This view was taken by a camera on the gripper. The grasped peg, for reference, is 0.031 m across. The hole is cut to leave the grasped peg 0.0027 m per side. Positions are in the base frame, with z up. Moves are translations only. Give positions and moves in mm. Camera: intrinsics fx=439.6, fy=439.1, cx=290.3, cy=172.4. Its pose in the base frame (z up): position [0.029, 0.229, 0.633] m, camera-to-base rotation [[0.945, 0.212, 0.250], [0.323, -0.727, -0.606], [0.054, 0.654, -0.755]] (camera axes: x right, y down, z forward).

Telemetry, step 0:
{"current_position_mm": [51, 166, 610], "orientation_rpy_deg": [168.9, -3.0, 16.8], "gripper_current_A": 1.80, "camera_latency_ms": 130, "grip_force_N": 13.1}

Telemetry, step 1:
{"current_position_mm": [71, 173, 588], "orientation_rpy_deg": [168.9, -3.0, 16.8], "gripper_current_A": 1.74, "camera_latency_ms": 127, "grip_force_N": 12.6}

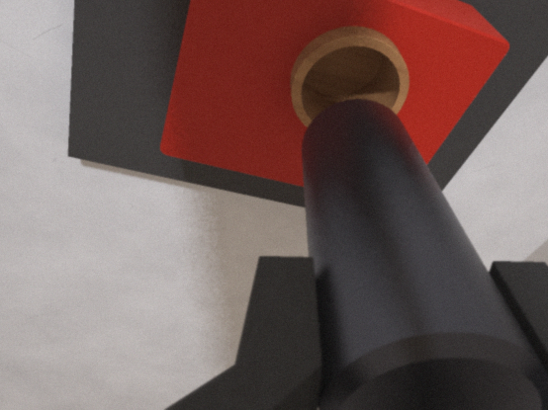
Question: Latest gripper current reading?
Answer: 1.74 A

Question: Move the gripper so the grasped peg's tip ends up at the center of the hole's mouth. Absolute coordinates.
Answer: [77, 171, 551]

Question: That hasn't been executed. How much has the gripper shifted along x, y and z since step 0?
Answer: [20, 7, -22]

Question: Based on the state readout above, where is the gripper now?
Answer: [71, 173, 588]

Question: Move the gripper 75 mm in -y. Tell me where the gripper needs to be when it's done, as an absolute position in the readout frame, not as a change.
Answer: [71, 98, 588]
